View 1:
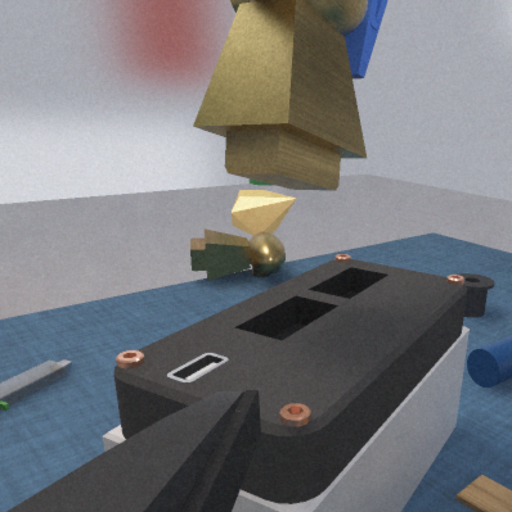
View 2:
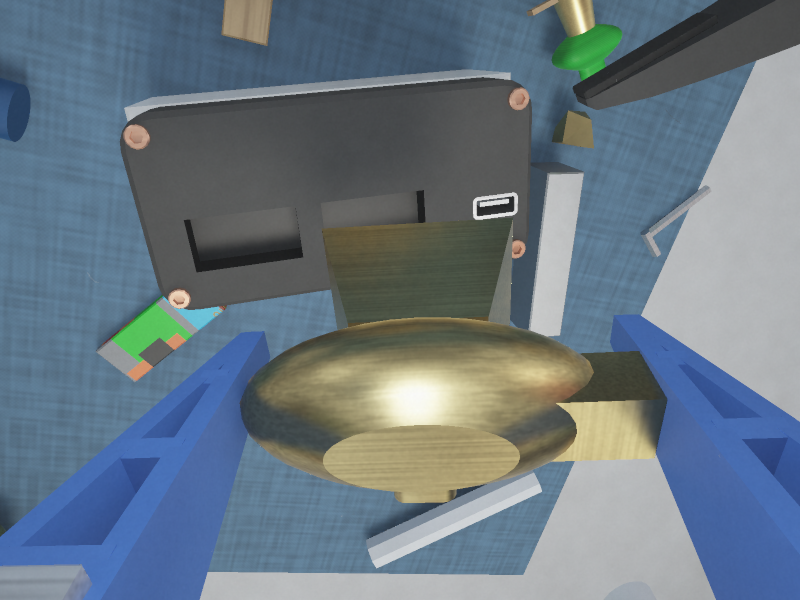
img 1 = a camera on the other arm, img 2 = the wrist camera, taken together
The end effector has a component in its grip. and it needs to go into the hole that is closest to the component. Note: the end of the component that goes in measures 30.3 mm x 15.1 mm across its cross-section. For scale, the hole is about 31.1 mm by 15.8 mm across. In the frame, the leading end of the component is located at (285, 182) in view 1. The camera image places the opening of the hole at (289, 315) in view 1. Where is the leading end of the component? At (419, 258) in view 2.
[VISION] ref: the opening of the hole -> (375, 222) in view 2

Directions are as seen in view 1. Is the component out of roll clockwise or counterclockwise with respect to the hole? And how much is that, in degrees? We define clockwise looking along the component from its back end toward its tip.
counterclockwise, 1°

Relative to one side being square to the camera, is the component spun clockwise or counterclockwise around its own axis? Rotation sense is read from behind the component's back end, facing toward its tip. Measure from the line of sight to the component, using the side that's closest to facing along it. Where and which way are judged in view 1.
clockwise

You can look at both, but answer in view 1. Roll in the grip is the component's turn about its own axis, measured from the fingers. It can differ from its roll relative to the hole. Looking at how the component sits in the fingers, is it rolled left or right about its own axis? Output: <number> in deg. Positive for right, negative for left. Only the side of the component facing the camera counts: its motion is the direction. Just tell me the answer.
0

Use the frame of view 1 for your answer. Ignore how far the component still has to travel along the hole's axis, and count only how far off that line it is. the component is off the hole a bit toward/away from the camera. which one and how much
toward, 4.1 mm

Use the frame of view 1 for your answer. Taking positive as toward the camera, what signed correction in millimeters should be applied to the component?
-4.1 mm

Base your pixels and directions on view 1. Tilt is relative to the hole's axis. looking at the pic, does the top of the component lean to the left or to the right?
right

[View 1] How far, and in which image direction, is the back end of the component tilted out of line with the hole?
4° to the right

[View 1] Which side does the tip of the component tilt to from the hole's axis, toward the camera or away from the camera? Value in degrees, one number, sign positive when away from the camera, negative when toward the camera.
-15

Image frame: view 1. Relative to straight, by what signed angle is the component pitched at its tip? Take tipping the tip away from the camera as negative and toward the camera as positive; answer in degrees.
+15°

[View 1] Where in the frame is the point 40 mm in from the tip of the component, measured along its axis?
(295, 18)

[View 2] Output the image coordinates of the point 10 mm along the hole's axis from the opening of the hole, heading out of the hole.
(381, 231)

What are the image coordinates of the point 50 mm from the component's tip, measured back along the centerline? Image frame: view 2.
(420, 395)

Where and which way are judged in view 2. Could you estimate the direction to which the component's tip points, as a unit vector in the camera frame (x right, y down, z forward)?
[0.03, -0.51, 0.86]

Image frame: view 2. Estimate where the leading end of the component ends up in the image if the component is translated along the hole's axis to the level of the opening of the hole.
(387, 215)

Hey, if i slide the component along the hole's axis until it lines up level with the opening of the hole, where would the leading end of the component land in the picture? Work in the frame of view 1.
(286, 321)
